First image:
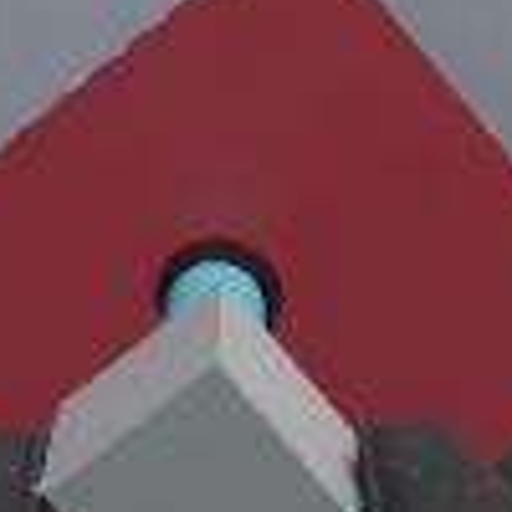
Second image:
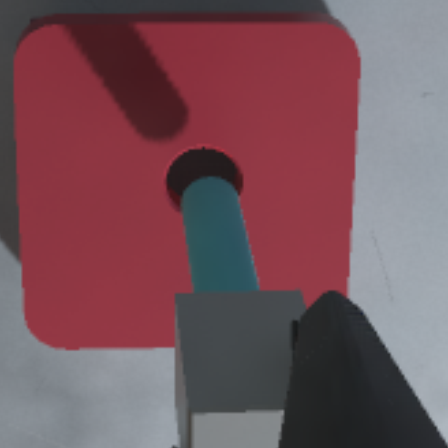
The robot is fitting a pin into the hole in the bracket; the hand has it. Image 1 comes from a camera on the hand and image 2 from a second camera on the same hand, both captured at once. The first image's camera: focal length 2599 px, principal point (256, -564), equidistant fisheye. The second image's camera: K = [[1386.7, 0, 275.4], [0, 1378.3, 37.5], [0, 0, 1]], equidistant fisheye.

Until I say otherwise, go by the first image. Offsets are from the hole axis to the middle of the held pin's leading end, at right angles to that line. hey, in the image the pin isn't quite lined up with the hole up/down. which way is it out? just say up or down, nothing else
up
